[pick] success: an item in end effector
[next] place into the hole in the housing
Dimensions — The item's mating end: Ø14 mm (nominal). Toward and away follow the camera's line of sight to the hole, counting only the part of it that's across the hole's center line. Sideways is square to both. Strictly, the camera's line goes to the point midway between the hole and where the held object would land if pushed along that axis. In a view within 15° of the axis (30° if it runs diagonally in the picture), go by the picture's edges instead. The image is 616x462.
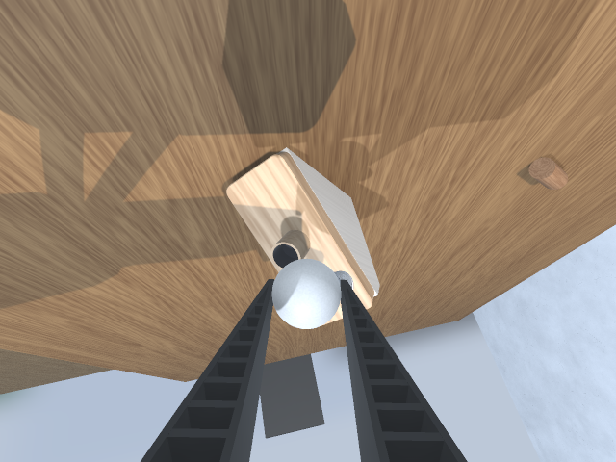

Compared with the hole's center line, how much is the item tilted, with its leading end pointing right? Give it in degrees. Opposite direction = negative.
+26
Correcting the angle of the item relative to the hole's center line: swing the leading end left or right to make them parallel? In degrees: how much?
left, 26°
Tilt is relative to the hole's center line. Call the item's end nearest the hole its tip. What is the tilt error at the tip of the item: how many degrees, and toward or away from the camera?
8° away from the camera
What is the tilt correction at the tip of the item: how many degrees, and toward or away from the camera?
8° toward the camera
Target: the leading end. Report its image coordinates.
(342, 284)
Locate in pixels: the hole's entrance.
(285, 256)
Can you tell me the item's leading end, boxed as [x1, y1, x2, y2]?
[331, 271, 354, 297]
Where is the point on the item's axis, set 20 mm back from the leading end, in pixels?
(321, 289)
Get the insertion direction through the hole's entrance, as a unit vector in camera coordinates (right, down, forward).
[0.29, -0.35, 0.89]
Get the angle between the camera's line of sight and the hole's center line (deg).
33°
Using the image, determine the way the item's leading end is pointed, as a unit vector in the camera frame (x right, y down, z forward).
[0.58, 0.01, 0.81]
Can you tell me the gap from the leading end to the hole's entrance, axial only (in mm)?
5.4 mm
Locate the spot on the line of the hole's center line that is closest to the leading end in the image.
(281, 261)
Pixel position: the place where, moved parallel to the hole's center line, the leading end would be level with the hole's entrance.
(344, 279)
